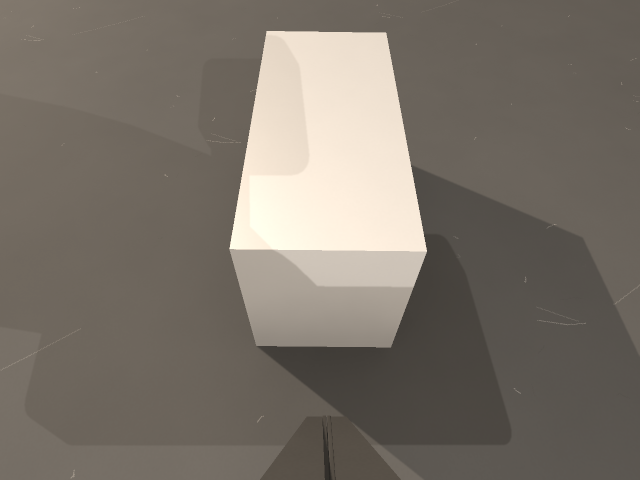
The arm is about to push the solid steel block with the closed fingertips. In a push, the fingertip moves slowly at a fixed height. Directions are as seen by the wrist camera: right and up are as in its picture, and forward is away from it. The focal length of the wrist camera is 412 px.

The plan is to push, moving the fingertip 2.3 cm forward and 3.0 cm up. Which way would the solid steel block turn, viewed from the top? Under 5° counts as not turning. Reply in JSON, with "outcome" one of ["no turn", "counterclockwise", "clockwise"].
{"outcome": "no turn"}

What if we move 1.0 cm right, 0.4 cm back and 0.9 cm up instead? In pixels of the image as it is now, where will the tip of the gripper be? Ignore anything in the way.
(362, 395)

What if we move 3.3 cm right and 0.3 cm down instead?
(436, 431)

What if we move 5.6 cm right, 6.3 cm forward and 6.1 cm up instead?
(447, 224)

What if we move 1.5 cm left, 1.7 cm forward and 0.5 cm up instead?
(282, 385)

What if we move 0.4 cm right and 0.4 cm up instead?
(340, 409)
